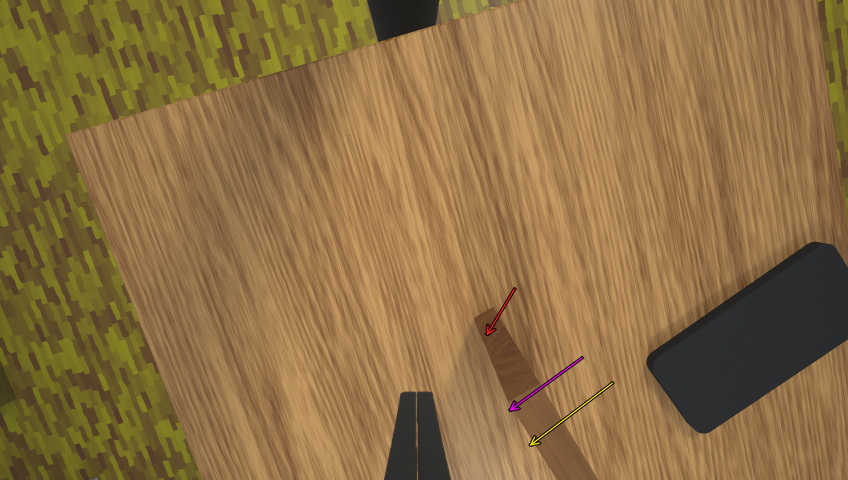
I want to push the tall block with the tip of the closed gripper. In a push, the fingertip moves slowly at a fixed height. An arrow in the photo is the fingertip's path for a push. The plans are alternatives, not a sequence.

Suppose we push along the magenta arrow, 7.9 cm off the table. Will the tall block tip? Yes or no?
Yes

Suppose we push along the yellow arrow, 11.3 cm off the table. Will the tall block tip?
Yes.
